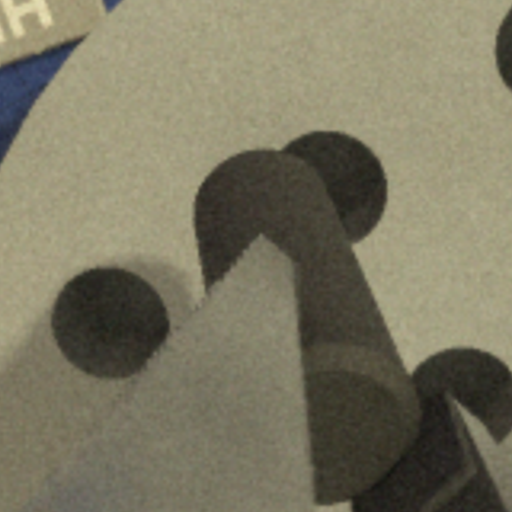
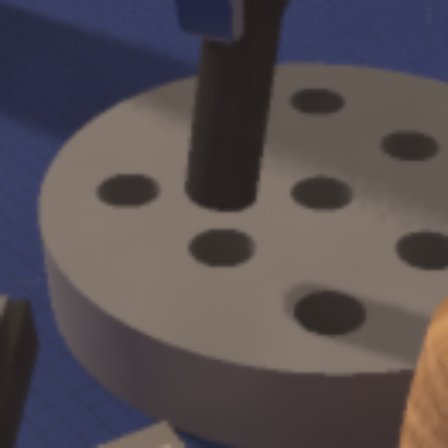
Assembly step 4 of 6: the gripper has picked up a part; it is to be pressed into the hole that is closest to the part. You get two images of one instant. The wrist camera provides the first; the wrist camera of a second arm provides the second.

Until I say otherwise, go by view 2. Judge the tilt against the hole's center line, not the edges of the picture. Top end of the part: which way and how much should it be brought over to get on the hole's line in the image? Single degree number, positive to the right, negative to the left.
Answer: -8.1°

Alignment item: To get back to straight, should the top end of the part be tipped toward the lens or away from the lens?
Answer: The top end should be tipped 12.9° toward the lens.

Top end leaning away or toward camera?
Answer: away

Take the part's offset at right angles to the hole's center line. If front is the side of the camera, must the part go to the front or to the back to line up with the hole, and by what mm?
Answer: To the back, 9.5 mm.
